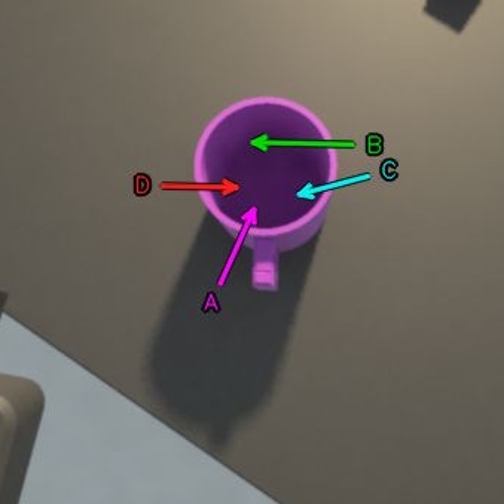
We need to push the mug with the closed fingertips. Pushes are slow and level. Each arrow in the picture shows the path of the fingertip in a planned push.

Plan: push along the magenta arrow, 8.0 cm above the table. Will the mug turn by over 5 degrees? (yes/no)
no
